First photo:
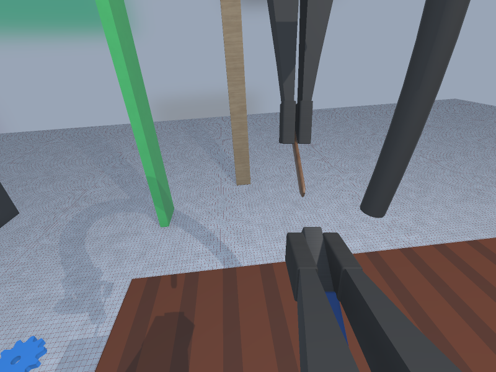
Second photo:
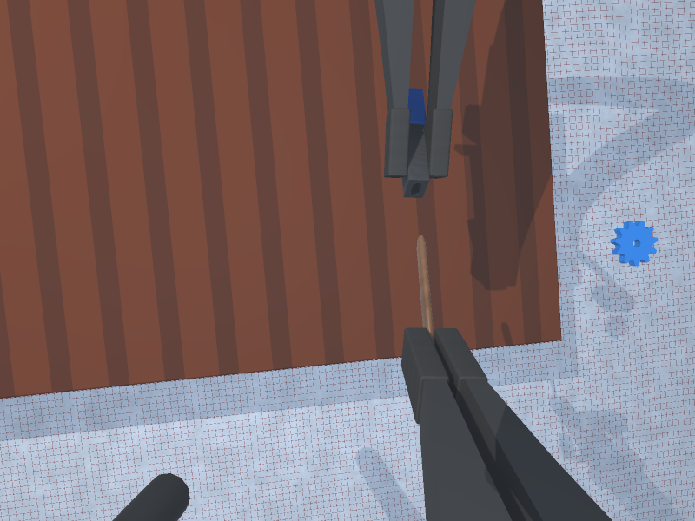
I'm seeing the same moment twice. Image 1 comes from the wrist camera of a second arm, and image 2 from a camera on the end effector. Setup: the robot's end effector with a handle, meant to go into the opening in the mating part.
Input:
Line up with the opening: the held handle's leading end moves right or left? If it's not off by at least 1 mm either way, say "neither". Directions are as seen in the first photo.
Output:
neither
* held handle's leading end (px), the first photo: [303, 194]
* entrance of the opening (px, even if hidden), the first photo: [309, 232]
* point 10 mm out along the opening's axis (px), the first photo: [307, 218]
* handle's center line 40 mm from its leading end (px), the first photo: [296, 152]
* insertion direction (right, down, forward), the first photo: [0.00, 0.81, -0.59]
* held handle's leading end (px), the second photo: [420, 237]
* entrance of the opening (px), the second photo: [416, 189]
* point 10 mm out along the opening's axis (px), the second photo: [417, 205]
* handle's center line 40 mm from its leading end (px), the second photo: [427, 319]
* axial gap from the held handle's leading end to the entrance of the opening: 28.2 mm
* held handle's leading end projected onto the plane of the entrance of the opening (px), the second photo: [416, 189]
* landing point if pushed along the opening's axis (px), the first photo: [309, 232]
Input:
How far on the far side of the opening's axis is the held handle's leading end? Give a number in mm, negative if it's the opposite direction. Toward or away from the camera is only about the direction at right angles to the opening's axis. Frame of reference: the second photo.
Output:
0.0
